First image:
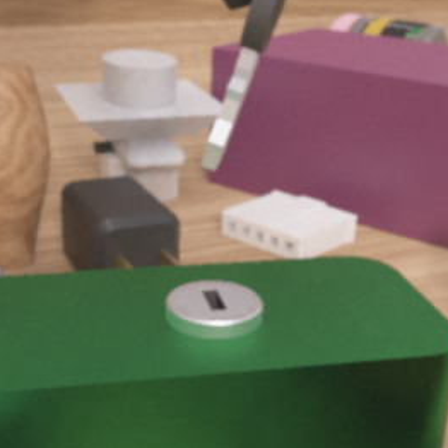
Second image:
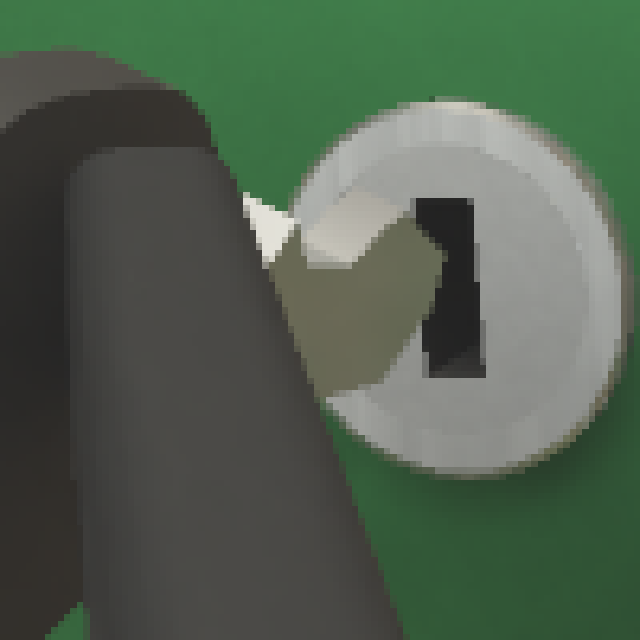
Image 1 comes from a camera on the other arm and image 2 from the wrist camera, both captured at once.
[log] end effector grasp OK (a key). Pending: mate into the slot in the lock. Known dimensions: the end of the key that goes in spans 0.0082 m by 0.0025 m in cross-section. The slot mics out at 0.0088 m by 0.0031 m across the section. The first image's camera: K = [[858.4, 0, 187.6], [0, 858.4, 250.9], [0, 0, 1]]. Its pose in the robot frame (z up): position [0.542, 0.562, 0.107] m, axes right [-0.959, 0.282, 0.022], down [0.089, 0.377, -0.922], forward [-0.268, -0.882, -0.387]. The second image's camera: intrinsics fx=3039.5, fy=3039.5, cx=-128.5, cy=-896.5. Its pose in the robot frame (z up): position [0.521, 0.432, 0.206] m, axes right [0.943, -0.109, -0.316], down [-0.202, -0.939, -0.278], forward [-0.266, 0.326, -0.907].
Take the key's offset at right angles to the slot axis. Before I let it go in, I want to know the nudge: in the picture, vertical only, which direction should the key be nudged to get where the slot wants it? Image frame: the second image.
Down

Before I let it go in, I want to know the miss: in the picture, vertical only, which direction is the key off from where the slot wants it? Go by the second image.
Up
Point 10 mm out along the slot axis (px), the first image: (216, 251)
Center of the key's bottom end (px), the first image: (208, 167)
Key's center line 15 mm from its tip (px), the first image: (238, 85)
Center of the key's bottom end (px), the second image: (413, 268)

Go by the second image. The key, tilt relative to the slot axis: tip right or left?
Right

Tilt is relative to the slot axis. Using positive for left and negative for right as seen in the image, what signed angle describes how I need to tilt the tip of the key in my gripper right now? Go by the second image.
19°

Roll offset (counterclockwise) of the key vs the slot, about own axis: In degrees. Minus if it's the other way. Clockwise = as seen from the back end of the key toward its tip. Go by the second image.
-22

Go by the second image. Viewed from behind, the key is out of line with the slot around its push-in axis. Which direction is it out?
Clockwise
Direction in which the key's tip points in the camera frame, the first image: [-0.34, 0.90, 0.27]
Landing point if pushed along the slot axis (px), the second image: (494, 232)
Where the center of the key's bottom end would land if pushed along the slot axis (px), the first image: (204, 307)
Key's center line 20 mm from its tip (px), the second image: (170, 323)
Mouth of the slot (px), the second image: (449, 287)
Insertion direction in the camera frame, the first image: [-0.02, 0.92, 0.39]

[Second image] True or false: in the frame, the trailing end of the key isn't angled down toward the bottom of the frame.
False
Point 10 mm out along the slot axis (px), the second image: (419, 302)
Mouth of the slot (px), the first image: (214, 300)
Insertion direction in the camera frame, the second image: [0.32, 0.28, 0.91]
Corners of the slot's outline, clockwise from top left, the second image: (412, 198), (471, 197), (486, 378), (426, 378)
